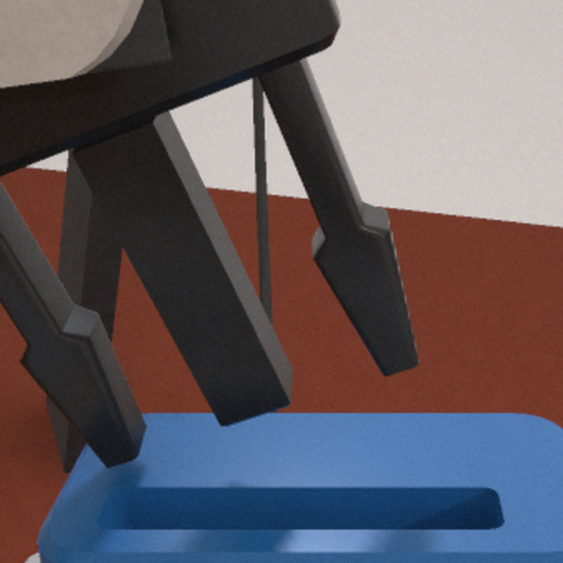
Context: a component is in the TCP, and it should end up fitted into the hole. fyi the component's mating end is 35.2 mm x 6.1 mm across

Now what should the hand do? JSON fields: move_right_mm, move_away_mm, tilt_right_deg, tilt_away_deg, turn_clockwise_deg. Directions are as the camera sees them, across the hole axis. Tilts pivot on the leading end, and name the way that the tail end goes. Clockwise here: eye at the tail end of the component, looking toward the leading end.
{"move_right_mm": 3.5, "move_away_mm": -8.4, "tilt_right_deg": 21, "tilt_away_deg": 6, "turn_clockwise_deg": 1}
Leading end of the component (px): [259, 401]
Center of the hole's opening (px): [302, 507]
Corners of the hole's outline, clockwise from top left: [112, 487], [497, 487], [506, 529], [92, 529]
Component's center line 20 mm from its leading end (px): [165, 216]
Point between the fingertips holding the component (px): [75, 71]
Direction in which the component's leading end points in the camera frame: [0.34, 0.78, 0.53]
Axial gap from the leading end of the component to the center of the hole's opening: 6.9 mm
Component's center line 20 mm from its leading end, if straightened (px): [248, 193]
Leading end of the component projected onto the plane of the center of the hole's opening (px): [263, 464]
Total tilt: 21.4 degrees
